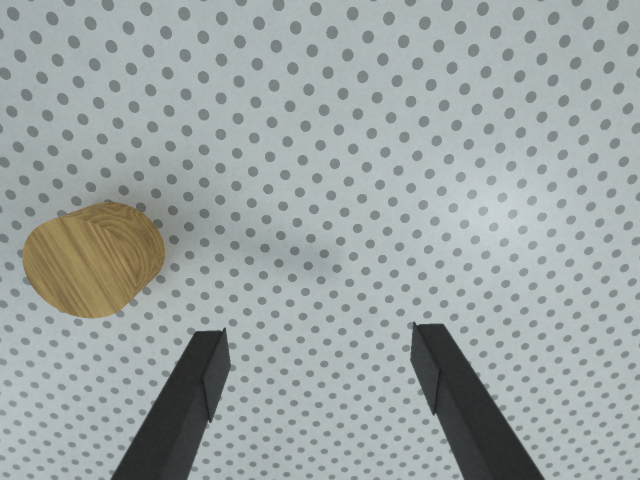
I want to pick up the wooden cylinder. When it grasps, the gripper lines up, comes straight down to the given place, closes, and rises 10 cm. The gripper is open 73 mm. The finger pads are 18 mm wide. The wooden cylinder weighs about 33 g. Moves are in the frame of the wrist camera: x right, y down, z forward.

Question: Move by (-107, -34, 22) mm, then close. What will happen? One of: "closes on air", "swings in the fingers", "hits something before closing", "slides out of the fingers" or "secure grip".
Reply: secure grip
